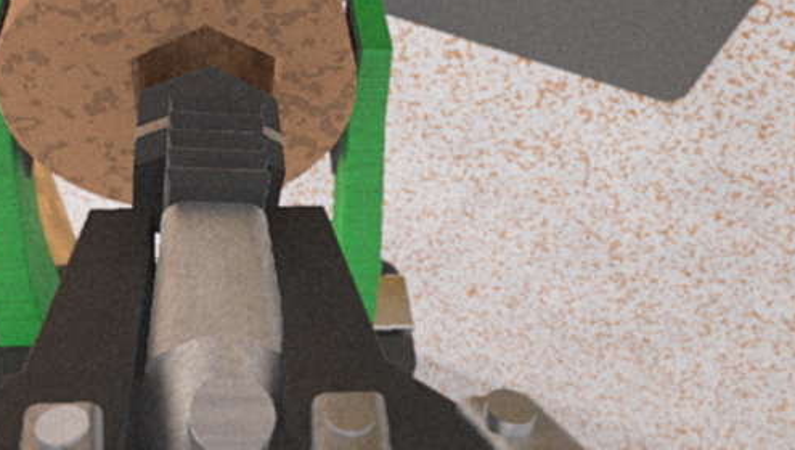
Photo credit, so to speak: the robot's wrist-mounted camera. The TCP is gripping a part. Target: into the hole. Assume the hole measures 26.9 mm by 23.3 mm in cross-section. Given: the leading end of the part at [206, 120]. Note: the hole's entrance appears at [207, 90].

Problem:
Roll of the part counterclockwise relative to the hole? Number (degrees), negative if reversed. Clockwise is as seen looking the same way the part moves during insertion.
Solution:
-5

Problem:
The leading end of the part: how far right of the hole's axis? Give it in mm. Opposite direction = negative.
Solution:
-0.1

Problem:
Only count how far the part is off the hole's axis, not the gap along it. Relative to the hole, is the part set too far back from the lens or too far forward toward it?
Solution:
Too far back from the lens, 1.7 mm.

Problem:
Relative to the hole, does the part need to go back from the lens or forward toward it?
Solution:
Forward toward the lens, 1.7 mm.

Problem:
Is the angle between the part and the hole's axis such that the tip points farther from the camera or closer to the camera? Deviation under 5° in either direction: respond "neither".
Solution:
neither

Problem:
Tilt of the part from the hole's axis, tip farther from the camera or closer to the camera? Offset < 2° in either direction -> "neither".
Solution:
neither

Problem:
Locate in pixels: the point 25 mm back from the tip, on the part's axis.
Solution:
[207, 239]

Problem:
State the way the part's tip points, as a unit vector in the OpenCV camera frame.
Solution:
[-0.08, -0.66, 0.75]

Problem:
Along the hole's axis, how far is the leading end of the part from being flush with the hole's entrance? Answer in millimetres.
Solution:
5.8 mm

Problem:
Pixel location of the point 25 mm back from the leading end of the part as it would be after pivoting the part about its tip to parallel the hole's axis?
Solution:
[205, 242]

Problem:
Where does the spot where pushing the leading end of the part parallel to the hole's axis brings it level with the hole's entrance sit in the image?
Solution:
[206, 97]
